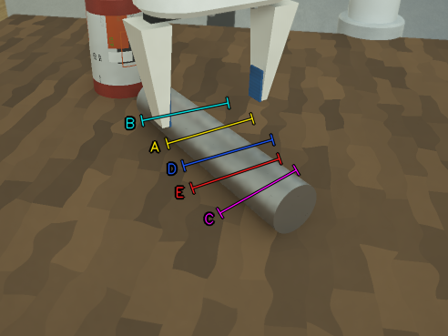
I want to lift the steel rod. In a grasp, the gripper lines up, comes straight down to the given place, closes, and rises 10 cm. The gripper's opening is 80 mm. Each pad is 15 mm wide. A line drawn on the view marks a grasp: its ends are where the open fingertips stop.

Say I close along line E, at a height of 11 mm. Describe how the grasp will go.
It swings in the fingers, since they grip too far from its center of mass.
